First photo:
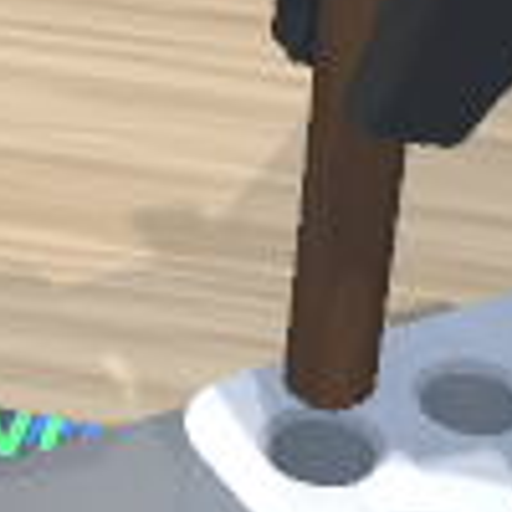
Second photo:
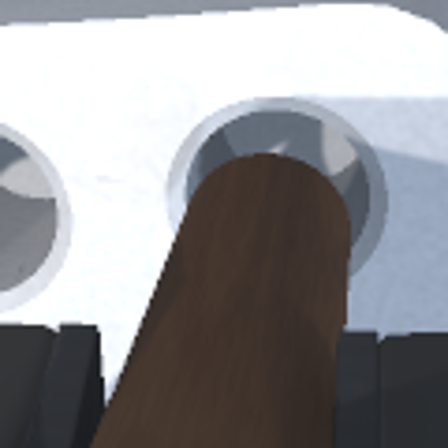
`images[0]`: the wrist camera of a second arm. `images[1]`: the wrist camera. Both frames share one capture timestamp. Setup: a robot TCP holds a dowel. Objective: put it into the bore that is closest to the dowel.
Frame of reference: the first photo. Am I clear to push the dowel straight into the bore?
Yes. It's lined up and straight, so guide it straight in.
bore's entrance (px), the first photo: [323, 445]
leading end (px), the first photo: [328, 388]
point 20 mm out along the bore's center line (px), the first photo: [340, 304]
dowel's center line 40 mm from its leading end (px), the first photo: [363, 81]
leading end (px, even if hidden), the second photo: [268, 226]
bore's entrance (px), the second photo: [276, 200]
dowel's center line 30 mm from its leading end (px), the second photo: [236, 370]
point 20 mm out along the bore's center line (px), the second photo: [258, 278]
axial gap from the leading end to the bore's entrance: 8.4 mm
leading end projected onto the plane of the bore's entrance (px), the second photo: [275, 196]
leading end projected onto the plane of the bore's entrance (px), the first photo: [321, 445]
